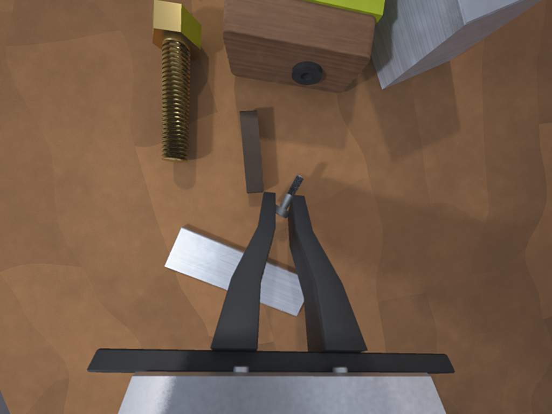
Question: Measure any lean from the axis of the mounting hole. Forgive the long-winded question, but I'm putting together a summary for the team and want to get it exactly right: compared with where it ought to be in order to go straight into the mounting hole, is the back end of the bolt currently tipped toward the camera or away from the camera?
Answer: Toward
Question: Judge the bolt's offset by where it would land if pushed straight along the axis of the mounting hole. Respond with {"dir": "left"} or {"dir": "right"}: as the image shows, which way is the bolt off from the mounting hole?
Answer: {"dir": "right"}
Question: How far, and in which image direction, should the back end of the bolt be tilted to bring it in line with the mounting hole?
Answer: 23° to the right
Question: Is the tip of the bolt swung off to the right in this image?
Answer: Yes.
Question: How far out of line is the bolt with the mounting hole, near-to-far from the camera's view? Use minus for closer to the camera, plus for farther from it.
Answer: +4.0 mm
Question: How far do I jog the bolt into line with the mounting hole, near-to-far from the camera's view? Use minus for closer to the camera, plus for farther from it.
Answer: -4.0 mm
